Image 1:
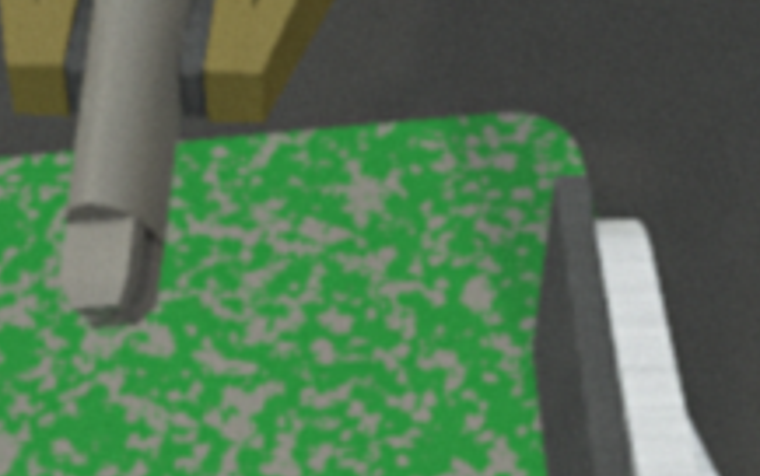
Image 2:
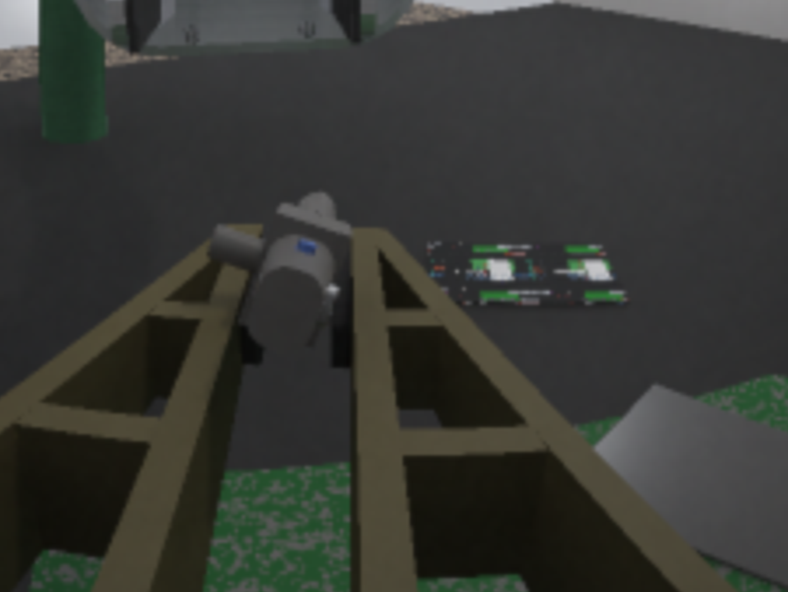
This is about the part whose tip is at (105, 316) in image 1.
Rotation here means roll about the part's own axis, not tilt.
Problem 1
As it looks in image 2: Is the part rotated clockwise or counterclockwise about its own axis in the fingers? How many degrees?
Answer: clockwise, 17°

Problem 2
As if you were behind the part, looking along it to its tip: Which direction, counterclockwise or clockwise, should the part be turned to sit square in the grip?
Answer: counterclockwise
